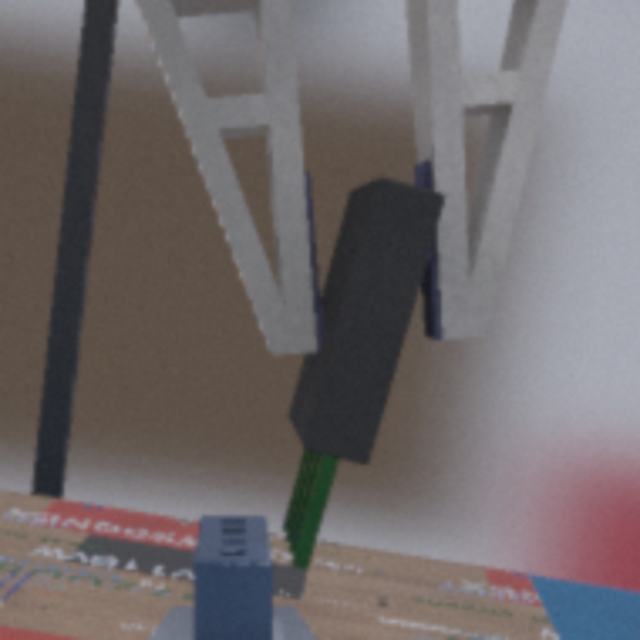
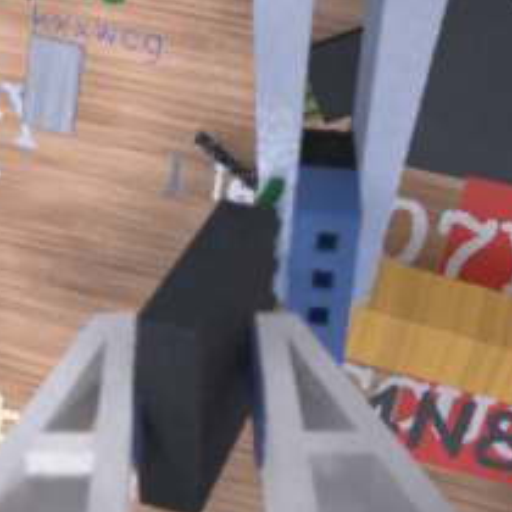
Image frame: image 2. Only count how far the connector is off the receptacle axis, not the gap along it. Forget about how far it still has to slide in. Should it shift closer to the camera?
No
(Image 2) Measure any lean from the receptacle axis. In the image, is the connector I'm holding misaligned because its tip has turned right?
Yes
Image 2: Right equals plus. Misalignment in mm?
-5.3 mm
